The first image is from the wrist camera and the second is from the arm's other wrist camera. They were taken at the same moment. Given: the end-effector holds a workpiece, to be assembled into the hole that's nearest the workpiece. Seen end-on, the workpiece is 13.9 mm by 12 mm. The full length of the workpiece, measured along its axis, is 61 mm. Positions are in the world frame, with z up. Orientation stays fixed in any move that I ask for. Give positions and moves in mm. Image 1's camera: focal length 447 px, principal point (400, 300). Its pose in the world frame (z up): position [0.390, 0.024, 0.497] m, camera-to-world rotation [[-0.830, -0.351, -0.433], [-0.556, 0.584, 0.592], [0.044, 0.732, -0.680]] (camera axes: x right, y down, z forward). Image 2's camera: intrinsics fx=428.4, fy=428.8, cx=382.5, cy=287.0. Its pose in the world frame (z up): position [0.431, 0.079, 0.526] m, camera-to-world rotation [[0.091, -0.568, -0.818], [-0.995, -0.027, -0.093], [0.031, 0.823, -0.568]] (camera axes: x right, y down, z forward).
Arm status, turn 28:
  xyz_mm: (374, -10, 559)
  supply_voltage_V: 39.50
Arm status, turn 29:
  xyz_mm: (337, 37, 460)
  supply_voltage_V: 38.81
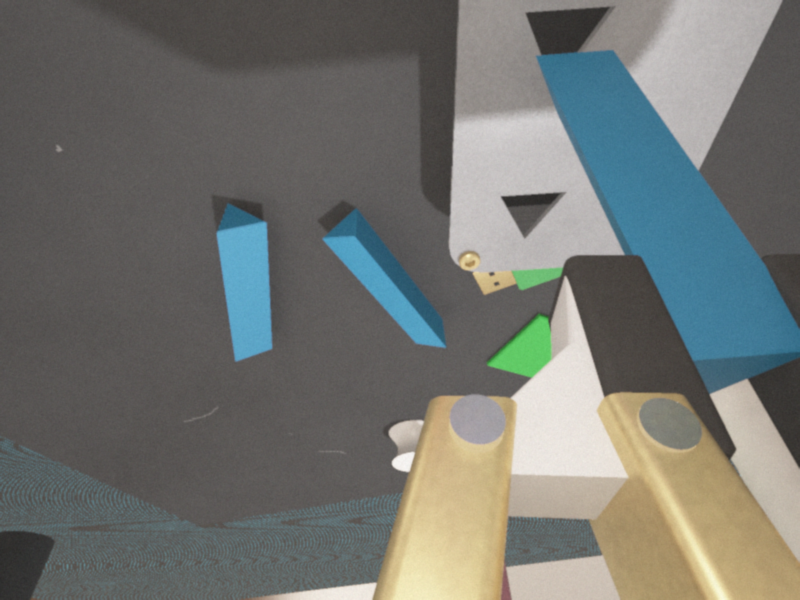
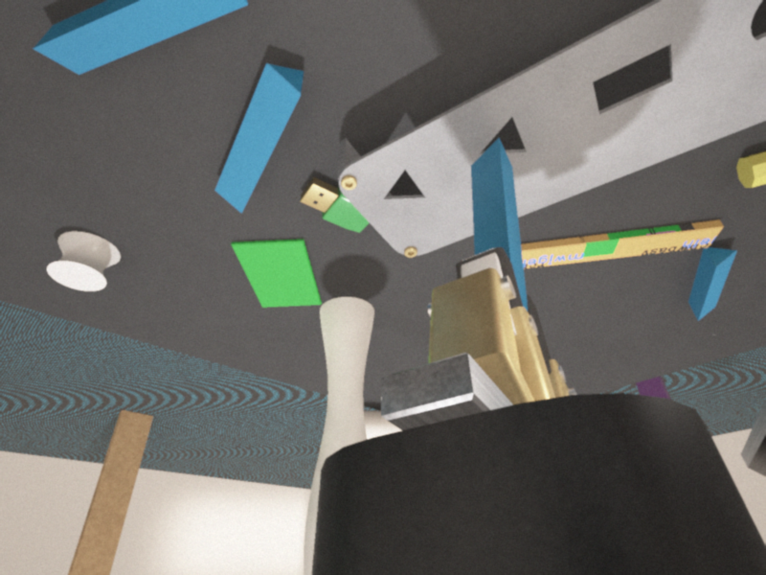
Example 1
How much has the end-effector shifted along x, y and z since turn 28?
(-37, 47, -99)

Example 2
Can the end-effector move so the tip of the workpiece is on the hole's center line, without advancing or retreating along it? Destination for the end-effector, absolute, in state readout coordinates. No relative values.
(341, 33, 460)

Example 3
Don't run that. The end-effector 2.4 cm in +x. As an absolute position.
(361, 37, 460)
